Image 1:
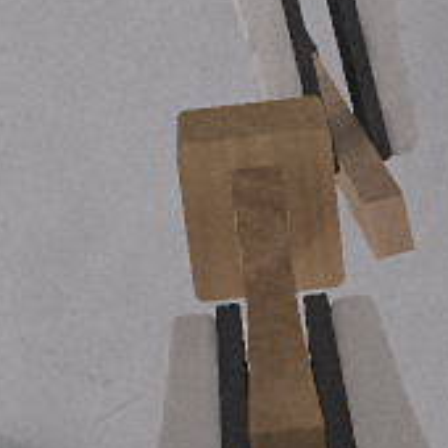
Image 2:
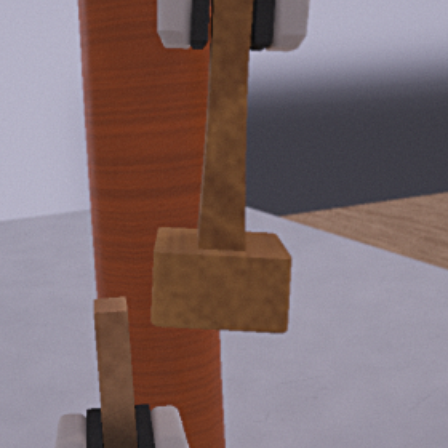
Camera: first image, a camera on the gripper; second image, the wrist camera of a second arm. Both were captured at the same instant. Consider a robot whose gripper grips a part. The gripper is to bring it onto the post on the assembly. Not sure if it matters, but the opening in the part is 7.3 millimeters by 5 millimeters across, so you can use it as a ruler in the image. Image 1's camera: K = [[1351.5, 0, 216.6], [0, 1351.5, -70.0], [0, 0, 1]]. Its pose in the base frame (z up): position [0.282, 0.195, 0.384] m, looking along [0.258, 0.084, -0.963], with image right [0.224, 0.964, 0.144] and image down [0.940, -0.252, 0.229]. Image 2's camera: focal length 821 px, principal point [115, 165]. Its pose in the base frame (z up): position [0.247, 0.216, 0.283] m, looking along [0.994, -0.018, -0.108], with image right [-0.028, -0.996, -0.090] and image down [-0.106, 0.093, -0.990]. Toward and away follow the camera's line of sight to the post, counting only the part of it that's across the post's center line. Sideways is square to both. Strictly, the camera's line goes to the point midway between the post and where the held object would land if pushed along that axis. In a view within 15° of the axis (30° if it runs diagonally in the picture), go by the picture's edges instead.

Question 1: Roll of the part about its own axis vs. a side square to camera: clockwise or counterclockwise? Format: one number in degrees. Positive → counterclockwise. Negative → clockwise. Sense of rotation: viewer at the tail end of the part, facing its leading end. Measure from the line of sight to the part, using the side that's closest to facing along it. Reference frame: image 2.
3

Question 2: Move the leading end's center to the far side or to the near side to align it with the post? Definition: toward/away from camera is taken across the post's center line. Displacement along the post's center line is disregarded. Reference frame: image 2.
Far side

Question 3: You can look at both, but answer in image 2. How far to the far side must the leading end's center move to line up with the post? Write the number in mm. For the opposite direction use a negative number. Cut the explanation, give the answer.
9.4

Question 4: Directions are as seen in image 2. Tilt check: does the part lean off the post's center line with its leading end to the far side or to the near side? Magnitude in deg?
Near side, 2°

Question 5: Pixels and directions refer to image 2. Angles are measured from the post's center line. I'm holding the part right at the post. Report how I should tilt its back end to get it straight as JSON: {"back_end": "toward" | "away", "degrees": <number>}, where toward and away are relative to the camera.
{"back_end": "toward", "degrees": 2}

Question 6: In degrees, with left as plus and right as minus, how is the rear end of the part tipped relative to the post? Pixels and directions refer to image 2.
-6°

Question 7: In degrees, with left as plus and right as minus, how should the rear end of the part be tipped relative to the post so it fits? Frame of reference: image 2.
+6°

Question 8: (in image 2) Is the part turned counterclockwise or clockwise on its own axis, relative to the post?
Clockwise
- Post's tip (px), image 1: [389, 227]
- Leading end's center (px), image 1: [257, 178]
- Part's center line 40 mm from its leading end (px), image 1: [284, 414]
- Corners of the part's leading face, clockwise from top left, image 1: [175, 110], [321, 93], [336, 244], [195, 260]
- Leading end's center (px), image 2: [216, 310]
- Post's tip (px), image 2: [110, 304]
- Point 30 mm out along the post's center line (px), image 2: [92, 79]
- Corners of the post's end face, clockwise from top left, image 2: [93, 299], [125, 296], [127, 310], [93, 313]
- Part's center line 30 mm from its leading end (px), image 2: [228, 61]
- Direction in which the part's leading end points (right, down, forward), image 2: [-0.04, 1.00, 0.09]
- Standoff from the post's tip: 1.2 mm
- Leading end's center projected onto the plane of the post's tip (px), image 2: [216, 320]
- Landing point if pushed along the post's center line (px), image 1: [255, 173]
